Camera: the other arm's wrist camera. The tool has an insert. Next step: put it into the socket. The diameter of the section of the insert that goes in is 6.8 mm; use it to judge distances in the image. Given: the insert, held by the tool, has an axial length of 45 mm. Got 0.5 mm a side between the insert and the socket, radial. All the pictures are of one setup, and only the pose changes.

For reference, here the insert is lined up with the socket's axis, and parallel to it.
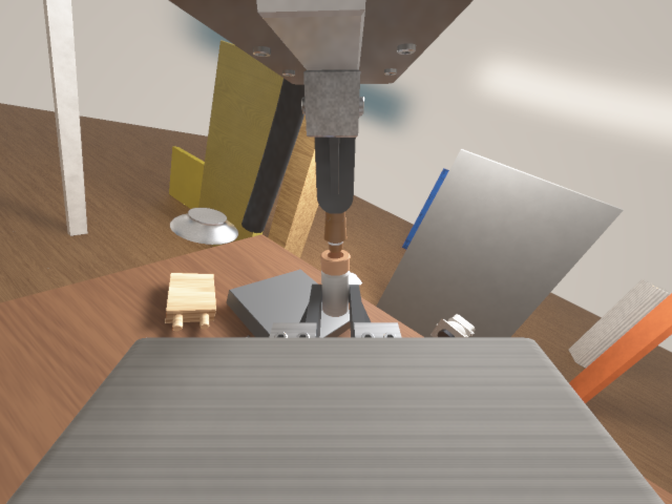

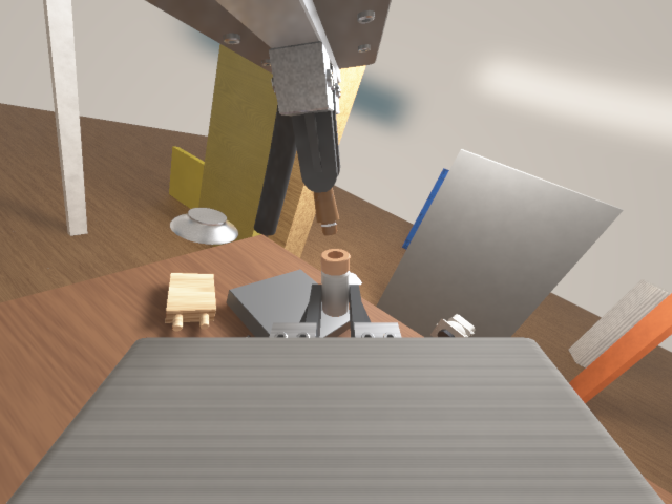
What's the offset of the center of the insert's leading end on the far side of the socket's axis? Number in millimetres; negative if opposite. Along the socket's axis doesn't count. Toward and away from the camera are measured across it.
0.2
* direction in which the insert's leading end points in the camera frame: [0.16, 0.96, 0.21]

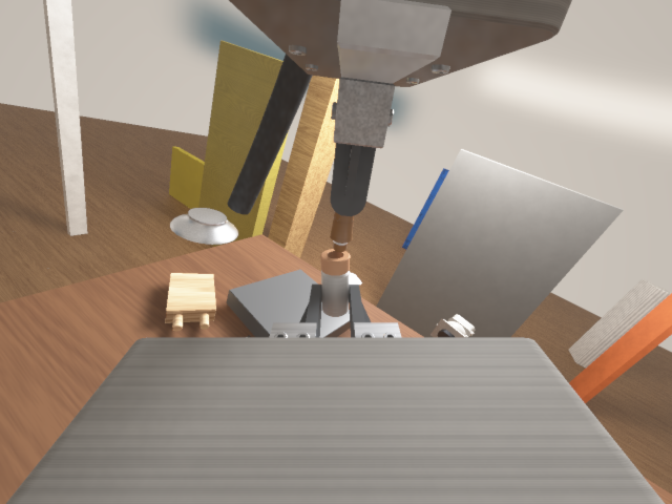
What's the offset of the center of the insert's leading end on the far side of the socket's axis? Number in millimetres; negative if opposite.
2.9
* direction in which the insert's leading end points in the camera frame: [-0.11, 0.87, 0.48]

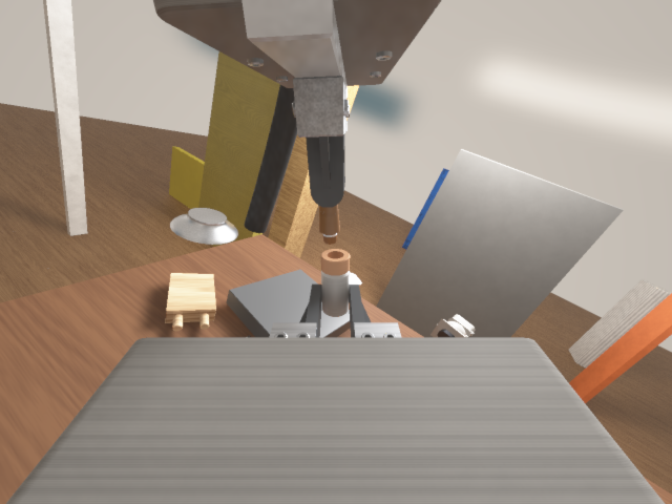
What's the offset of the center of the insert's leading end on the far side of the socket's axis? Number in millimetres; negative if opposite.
9.6
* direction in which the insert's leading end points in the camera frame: [0.03, 0.90, 0.43]

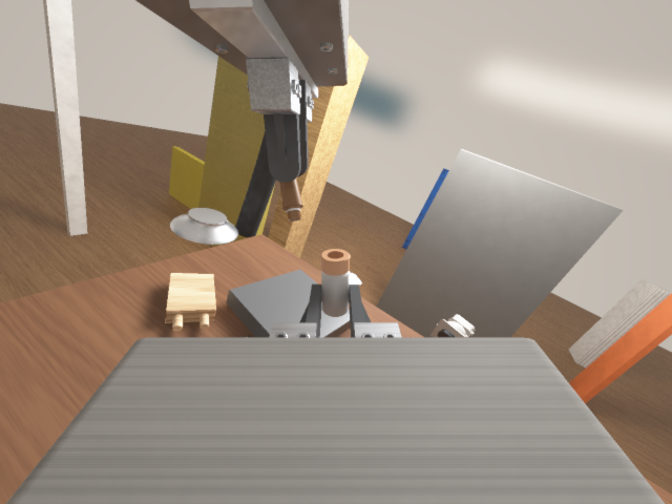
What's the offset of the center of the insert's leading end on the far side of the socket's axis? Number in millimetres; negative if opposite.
15.1
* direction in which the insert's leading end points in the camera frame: [0.19, 0.98, -0.09]

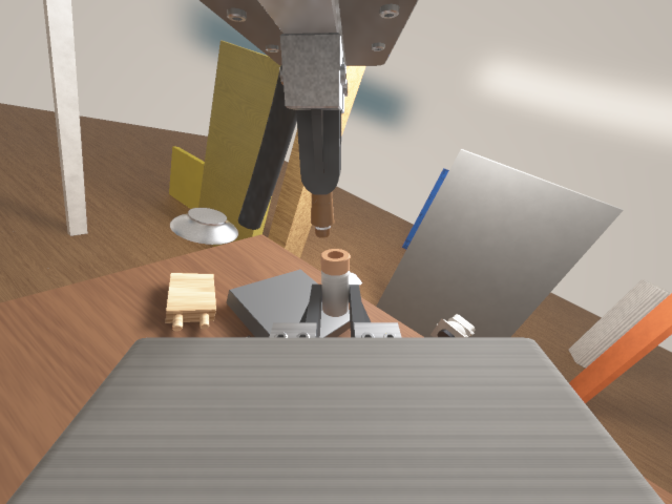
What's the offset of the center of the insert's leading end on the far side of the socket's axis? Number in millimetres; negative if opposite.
-0.7
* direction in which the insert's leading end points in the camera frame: [0.00, 0.90, 0.44]

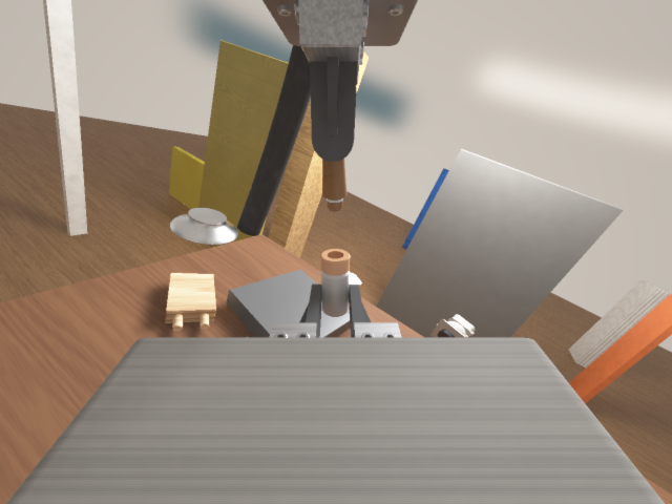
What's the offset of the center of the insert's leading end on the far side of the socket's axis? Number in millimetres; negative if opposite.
-0.3
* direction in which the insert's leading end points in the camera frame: [0.03, 0.85, 0.52]
